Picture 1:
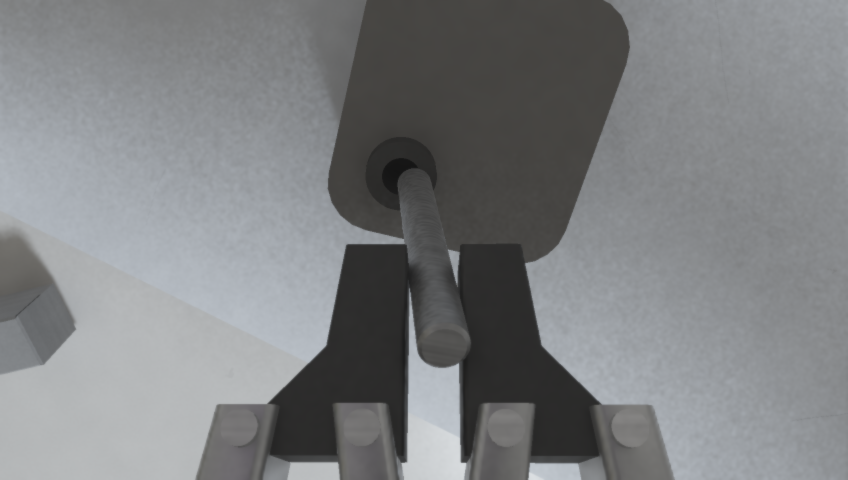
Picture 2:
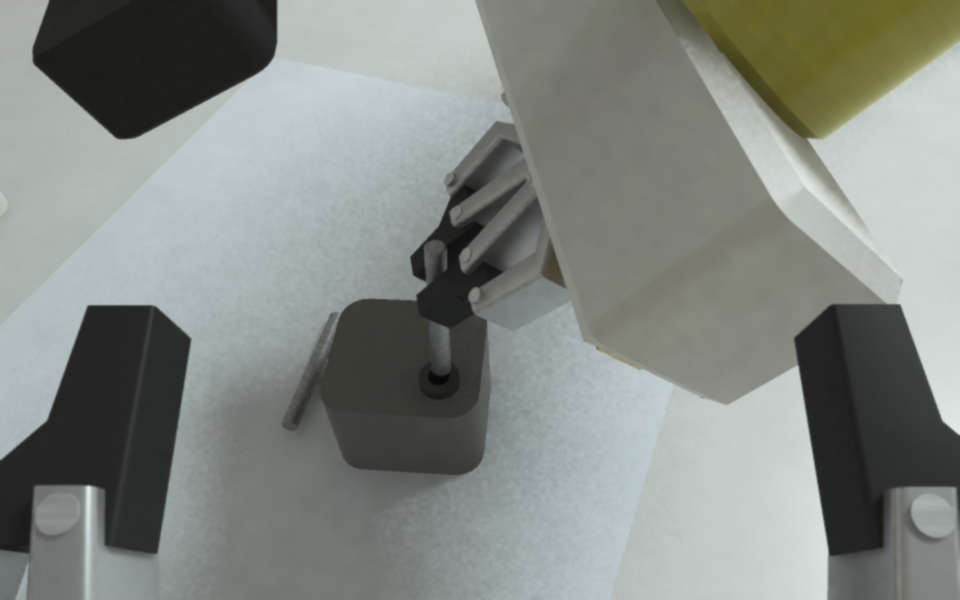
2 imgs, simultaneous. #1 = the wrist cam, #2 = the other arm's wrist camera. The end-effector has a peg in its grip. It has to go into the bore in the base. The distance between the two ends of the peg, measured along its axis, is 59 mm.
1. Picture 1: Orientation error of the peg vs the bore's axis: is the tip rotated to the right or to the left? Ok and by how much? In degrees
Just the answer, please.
3° left
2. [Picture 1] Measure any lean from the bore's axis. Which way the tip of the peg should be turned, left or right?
It should be turned to the right.
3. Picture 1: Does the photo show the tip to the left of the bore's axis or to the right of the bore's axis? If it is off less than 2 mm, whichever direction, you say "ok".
Right
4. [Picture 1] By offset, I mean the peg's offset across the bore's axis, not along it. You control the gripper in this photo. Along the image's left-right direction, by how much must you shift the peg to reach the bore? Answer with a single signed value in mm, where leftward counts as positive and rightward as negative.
+2.6 mm
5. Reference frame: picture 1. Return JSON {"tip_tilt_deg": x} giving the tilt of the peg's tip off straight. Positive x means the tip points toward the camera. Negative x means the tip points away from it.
{"tip_tilt_deg": 4}
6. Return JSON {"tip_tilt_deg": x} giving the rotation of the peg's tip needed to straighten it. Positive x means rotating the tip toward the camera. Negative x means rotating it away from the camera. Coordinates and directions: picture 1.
{"tip_tilt_deg": -4}
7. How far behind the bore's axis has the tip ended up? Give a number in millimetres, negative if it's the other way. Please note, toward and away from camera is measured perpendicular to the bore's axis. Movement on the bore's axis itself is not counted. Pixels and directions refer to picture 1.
1.3
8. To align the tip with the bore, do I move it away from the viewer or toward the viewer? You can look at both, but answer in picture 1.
Toward
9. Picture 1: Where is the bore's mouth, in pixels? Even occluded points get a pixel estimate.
(401, 176)
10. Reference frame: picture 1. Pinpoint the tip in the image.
(414, 183)
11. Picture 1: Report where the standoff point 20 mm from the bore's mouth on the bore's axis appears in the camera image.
(400, 209)
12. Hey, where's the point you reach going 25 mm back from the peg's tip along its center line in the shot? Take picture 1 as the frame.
(423, 234)
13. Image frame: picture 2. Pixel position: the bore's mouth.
(438, 376)
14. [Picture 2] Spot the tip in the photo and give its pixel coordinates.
(441, 369)
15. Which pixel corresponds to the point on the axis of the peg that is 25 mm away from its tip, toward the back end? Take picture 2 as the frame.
(439, 321)
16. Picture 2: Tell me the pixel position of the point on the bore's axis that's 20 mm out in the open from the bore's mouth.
(433, 341)
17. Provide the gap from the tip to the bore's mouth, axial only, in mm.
0.4
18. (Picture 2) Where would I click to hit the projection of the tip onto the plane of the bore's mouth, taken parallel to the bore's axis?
(441, 369)
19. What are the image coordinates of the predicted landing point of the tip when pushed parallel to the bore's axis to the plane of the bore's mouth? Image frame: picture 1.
(414, 182)
